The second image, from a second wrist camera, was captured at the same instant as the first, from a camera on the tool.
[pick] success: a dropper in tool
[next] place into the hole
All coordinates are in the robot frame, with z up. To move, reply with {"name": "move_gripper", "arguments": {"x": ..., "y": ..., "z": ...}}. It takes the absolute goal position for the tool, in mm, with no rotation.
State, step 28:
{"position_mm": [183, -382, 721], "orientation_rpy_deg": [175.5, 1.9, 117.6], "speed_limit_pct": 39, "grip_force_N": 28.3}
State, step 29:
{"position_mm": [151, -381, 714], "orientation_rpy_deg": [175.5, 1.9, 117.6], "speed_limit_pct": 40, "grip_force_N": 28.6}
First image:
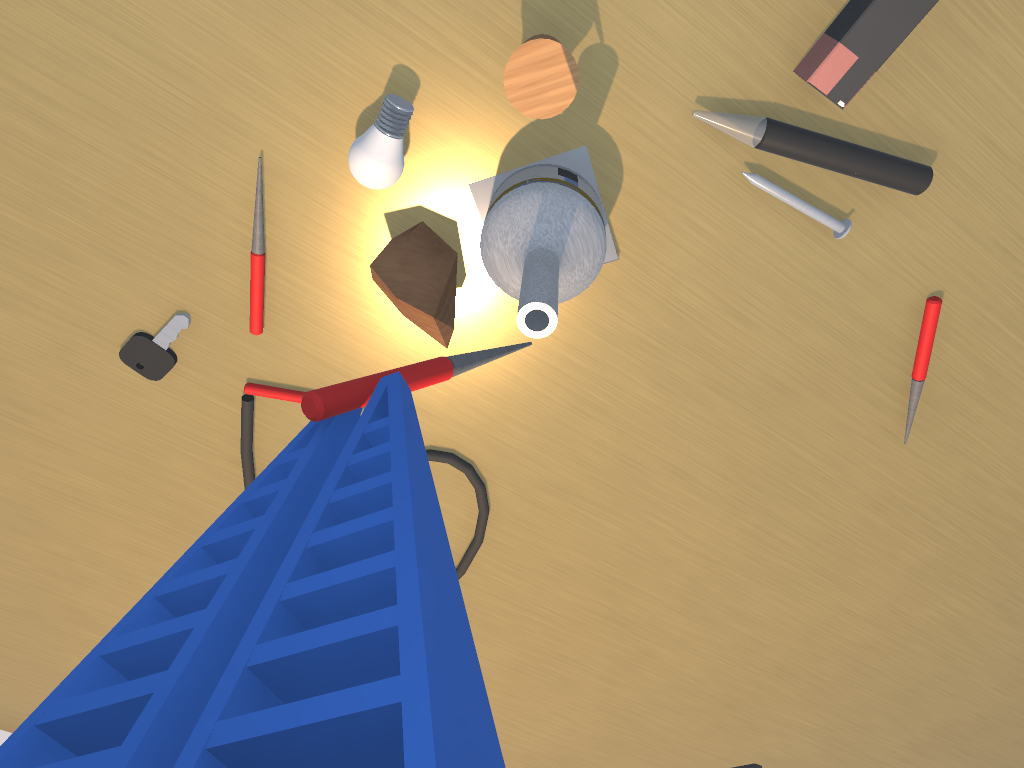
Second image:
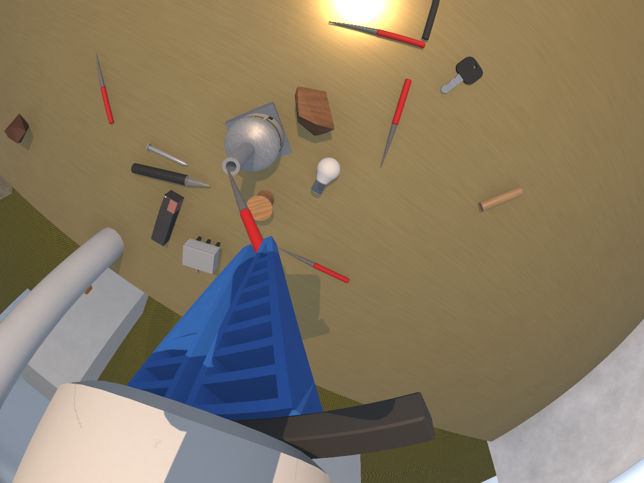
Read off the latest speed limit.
40%

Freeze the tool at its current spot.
{"name": "move_gripper", "arguments": {"x": 151, "y": -381, "z": 714}}
